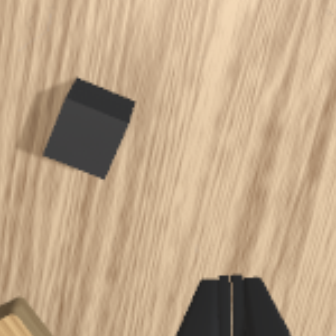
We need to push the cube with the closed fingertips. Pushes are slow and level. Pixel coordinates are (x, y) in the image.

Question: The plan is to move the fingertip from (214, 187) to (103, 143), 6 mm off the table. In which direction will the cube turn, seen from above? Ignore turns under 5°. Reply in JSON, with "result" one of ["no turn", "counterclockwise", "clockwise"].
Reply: {"result": "clockwise"}
